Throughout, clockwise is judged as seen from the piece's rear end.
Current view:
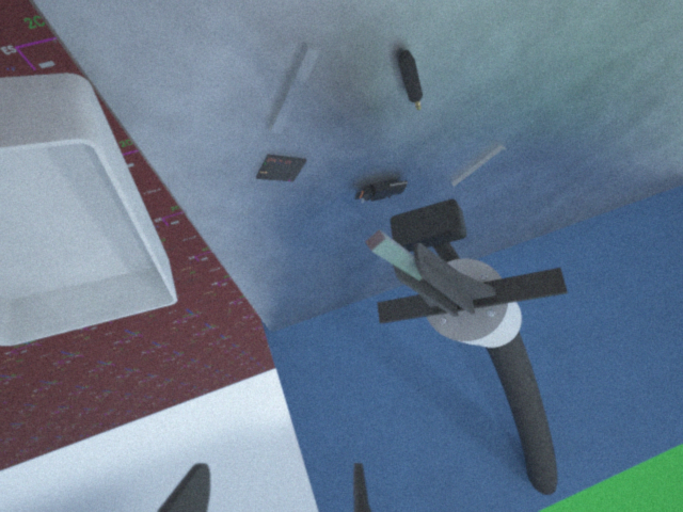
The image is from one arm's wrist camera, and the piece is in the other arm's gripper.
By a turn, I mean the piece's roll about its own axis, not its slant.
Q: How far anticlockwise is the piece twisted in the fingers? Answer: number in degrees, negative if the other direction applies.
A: -28

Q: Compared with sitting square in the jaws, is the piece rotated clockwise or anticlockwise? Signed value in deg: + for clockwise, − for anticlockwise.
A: +28
